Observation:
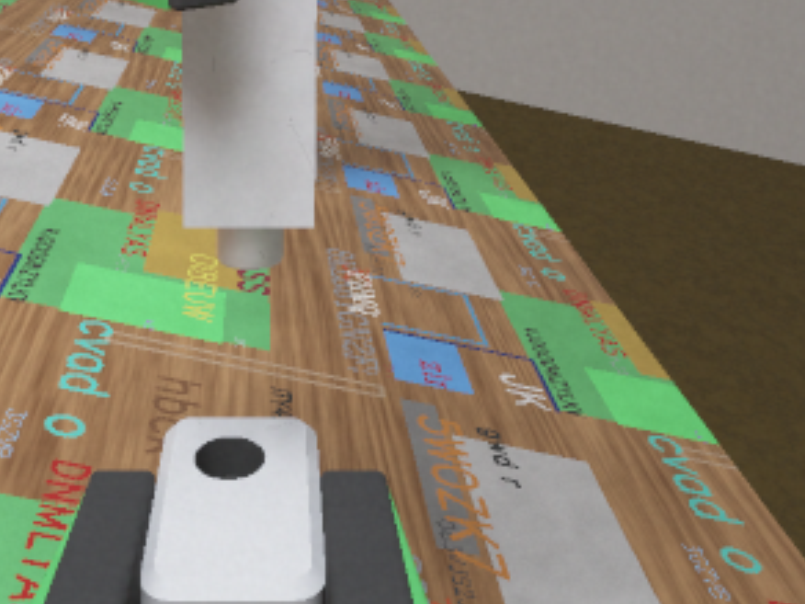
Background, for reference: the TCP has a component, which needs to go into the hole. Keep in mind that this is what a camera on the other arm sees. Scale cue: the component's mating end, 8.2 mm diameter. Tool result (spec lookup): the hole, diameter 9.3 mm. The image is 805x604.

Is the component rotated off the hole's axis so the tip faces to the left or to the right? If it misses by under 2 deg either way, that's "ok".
ok

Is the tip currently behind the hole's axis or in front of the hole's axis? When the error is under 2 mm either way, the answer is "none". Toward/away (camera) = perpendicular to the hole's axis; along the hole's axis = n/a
In front

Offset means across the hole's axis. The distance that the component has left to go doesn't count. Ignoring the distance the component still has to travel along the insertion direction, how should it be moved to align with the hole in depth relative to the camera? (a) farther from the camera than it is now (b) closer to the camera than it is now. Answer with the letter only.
a

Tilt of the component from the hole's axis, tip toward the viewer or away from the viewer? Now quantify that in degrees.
1 deg toward

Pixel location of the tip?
(250, 257)

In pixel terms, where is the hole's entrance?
(229, 457)

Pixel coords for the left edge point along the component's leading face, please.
(218, 257)

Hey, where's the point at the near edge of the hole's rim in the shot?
(229, 479)

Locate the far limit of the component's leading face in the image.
(249, 244)

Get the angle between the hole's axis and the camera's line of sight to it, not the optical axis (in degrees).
57

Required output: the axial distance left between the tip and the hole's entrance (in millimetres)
29.5

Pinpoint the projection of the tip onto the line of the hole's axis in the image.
(227, 241)

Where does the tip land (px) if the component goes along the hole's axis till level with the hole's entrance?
(251, 479)
